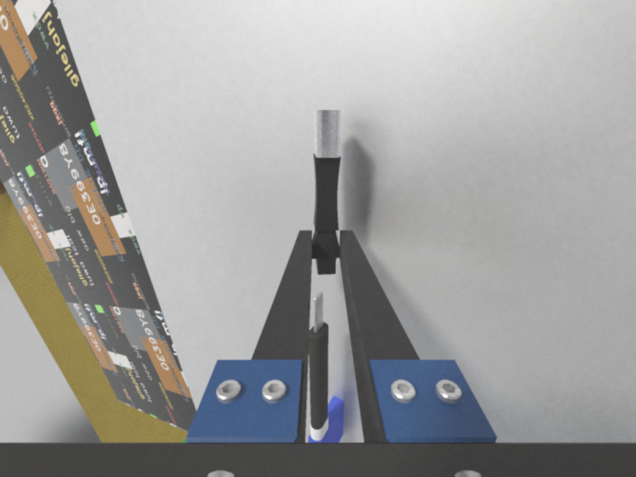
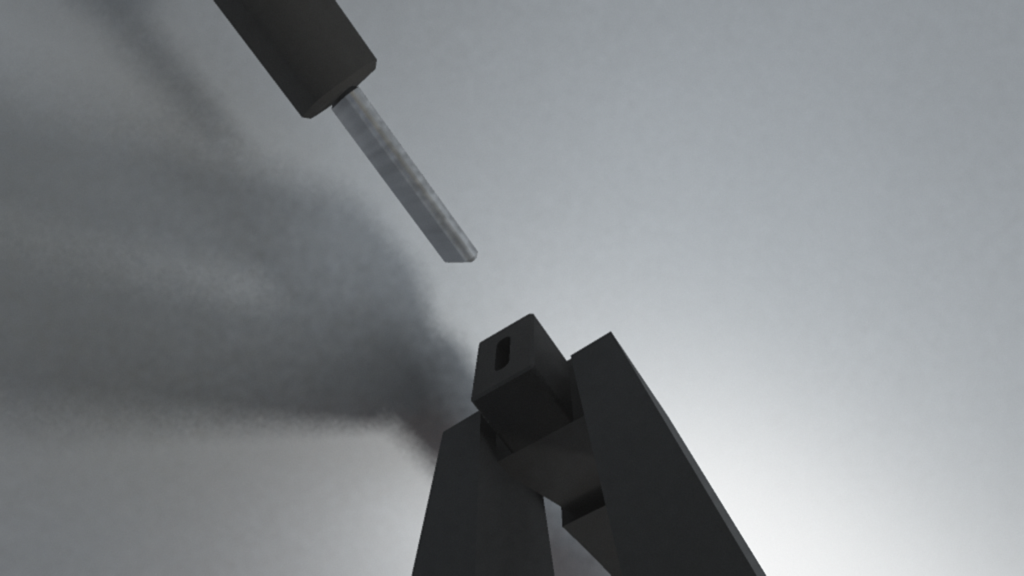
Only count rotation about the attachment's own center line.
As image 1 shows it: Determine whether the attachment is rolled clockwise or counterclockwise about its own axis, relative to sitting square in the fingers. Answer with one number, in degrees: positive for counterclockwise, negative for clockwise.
4

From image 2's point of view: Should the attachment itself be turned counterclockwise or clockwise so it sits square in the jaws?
counterclockwise
